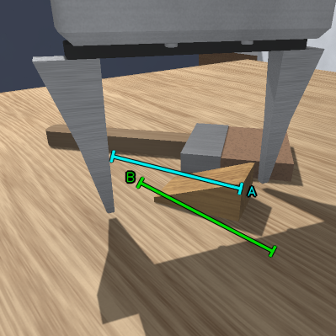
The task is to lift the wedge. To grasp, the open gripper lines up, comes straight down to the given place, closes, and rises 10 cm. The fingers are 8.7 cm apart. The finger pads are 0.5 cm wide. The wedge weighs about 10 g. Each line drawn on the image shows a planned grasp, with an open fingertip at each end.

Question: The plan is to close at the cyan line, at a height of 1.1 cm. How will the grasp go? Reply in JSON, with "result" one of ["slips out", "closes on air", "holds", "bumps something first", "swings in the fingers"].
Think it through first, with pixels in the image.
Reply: Open fingertips: (112, 156) and (240, 188)
Way in: a finger hits the wedge at (245, 171).
Answer: {"result": "bumps something first"}
